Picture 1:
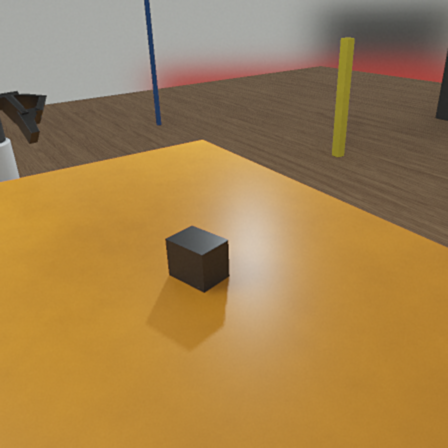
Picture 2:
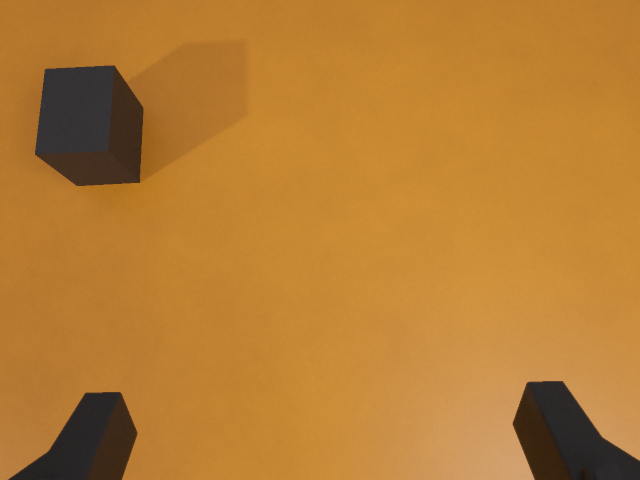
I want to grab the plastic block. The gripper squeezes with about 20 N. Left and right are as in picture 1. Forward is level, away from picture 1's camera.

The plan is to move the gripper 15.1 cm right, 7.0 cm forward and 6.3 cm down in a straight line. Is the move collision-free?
Yes
